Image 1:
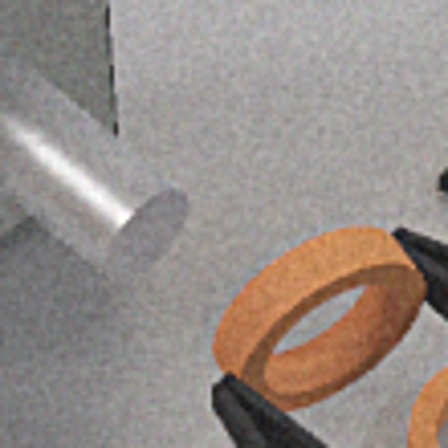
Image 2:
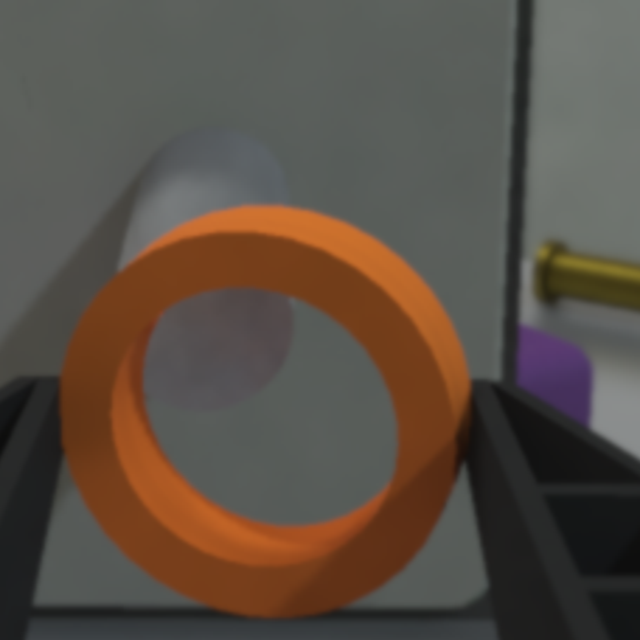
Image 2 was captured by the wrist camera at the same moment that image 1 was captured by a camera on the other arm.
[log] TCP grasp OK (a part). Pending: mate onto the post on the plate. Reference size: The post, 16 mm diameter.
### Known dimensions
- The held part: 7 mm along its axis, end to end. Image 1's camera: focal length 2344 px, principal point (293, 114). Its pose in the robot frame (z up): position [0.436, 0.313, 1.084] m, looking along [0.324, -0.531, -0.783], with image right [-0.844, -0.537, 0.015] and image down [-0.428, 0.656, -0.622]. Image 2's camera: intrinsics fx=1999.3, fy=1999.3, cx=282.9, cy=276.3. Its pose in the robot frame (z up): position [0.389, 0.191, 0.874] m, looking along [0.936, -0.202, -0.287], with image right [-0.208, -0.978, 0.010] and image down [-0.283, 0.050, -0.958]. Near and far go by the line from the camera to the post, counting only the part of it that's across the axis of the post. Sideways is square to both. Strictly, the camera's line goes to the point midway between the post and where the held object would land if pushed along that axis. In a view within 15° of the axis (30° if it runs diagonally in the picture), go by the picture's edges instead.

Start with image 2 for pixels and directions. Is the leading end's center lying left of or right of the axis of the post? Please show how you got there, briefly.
Leading end at (277, 395), post at (200, 323)
Gap along the axis ≈ 23.9 mm
Pushed straight on, it lands at (276, 298)
Its miss has a component of 75.1 px right
Scale that way ≈ 11.71 px/mm
Offset = 75.1 / 11.71 = 6.4 mm
So: right
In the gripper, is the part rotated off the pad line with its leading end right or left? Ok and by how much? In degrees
right, 15°
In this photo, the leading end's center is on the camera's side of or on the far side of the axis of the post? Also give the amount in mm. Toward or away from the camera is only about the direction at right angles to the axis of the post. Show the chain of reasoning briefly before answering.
Image 2: leading end at (277, 395), post at (200, 323)
Image 1: leading end at (305, 301), post at (147, 236)
Let g be the gap along the axis, d the offset away from image 2's camera, and s the offset to the right in image 2
s ≈ 6.4 mm
In image 2 it looks 4.7 mm out along the axis: 0.31 g + 0.95 d - 0.06 s = 4.7
In image 1 it looks 21.8 mm out along the axis: 0.9 g + 0.39 d + 0.2 s = 21.8
Solving: g = 23.9 mm, d = -2.4 mm
So: camera's side, 2.4 mm
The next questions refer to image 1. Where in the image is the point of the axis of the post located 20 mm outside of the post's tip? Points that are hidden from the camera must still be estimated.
(250, 322)
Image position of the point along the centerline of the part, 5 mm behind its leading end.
(324, 328)
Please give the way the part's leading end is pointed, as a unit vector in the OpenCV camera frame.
[-0.51, -0.68, 0.52]
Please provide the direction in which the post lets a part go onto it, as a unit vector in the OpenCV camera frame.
[-0.72, -0.55, 0.42]
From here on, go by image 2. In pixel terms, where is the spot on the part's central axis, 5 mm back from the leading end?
(260, 419)
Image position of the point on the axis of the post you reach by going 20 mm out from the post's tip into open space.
(191, 405)
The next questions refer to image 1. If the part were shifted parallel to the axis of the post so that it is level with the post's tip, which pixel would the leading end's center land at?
(180, 199)
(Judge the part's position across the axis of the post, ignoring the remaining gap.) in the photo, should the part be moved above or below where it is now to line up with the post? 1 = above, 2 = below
2
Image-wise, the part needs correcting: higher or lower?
Lower
